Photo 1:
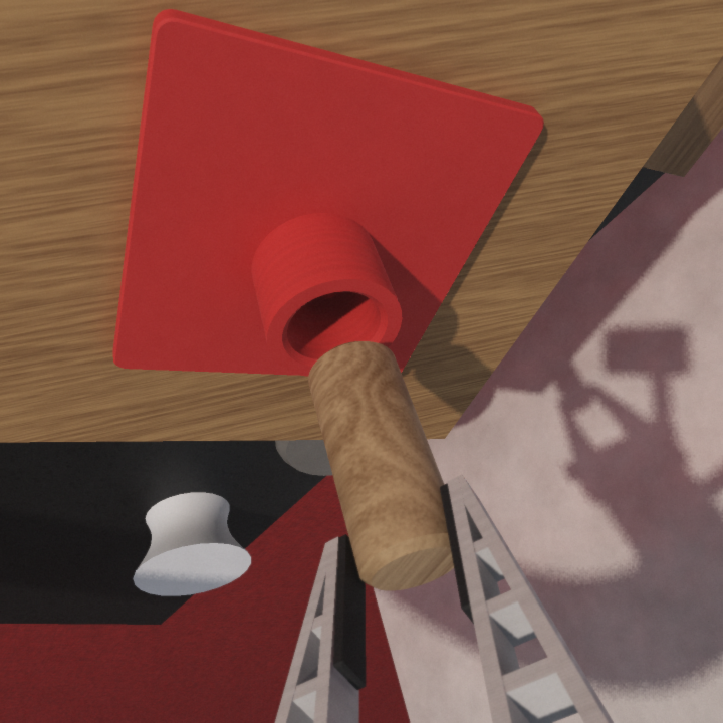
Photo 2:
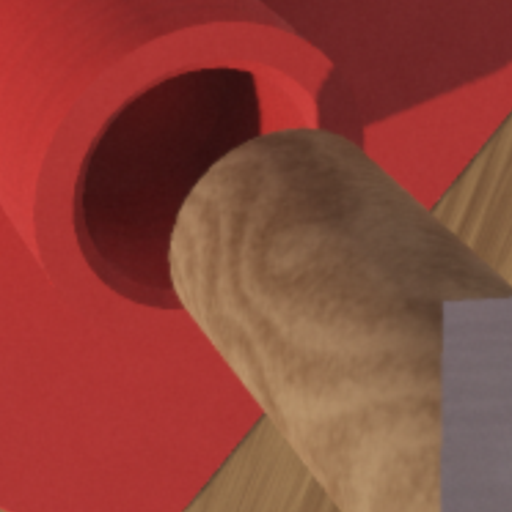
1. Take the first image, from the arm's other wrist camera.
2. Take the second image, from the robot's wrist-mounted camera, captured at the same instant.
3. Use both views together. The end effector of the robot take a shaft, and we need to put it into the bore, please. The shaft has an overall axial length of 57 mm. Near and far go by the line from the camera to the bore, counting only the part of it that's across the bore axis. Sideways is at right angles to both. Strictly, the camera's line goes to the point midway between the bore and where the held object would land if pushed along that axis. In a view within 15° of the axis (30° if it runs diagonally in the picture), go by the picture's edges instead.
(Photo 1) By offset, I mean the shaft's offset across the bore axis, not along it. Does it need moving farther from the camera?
No.
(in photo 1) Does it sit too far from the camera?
Yes.
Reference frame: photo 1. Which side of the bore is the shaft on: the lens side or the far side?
the far side
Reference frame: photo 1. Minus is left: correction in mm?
-0.9 mm
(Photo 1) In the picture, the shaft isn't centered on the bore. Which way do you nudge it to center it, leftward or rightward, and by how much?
Leftward, 0.9 mm
